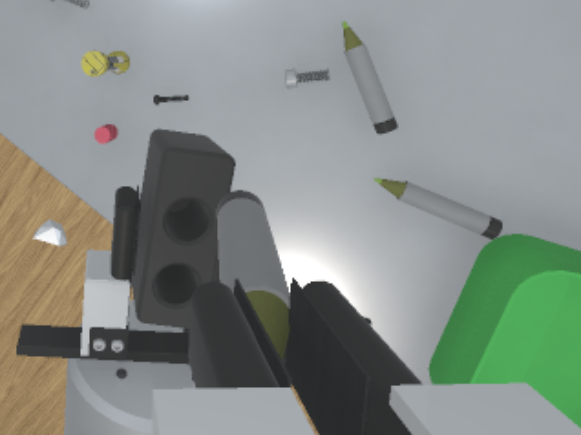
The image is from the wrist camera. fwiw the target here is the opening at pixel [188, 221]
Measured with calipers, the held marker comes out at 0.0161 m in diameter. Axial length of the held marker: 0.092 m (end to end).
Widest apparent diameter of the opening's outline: 44 px
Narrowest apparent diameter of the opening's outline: 42 px
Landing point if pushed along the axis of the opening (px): [230, 200]
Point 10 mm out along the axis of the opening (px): [193, 230]
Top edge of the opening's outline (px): [188, 200]
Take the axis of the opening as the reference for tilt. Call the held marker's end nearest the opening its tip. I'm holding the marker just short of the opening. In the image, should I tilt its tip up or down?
Down
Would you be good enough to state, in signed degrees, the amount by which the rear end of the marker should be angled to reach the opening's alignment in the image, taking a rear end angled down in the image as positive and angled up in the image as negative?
-2°
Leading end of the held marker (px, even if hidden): [240, 211]
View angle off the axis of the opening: 21°
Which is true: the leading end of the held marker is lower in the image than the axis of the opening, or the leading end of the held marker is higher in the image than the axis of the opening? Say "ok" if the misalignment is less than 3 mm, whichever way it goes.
Higher
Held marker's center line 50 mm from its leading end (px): [251, 277]
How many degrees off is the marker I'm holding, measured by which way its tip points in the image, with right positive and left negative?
12°
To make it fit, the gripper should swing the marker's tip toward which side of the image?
Left
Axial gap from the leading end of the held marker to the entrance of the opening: 13.2 mm
